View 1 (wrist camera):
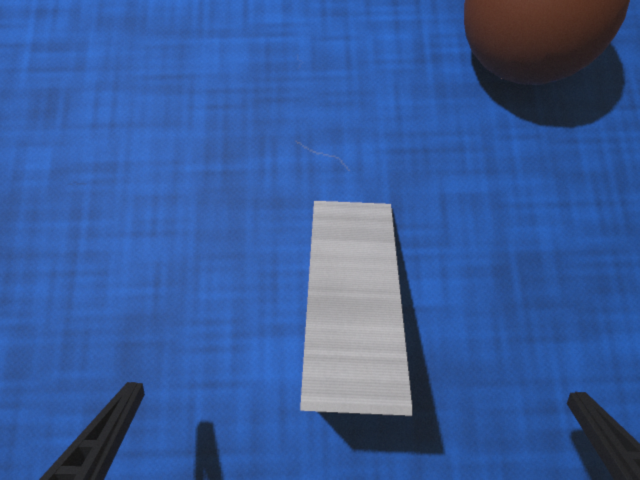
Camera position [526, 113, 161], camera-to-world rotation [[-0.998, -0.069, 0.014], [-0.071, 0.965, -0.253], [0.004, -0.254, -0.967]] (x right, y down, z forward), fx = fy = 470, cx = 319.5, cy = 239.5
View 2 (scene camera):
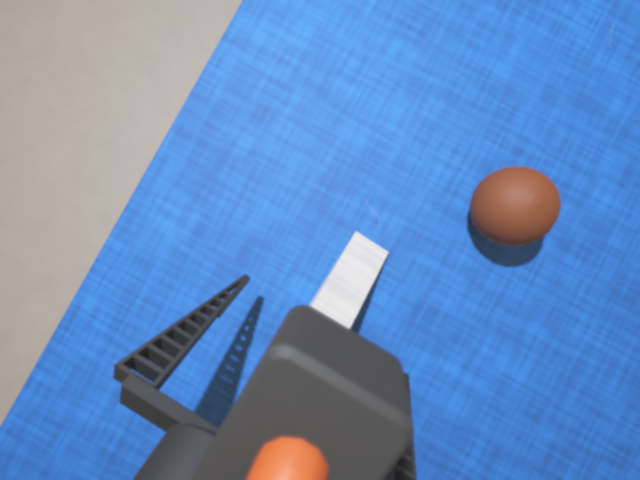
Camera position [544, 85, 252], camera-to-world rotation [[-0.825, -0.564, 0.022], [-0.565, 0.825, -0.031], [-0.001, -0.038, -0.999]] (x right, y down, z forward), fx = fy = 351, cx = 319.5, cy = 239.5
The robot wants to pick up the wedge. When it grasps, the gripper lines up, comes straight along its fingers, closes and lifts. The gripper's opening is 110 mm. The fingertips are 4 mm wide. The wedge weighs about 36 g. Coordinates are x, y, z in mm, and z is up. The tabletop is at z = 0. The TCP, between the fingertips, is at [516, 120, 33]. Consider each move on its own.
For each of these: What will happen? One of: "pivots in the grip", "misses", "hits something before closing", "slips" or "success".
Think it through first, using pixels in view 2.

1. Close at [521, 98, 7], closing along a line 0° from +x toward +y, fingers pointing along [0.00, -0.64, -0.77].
Open fingertips: [271, 242] and [401, 333]
Their height above the table: 7 mm
Way in: clear.
The fingers overlap it by 42 mm from their tips.
Width at the pads: 27 mm
Once gripped, the pads press on it head-on.
Weight: about 36 g
Center of mass: [340, 295]
The pads can hold that.
Answer: success

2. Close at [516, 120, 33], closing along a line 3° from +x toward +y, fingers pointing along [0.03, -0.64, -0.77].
Open fingertips: [250, 279] and [401, 372]
Their height above the table: 33 mm
Way in: clear.
The fingers overlap it by 8 mm from their tips.
Width at the pads: 26 mm
Once gripped, the pads press on it head-on.
Weight: about 36 g
Center of mass: [340, 295]
The pads can hold that.
Answer: success
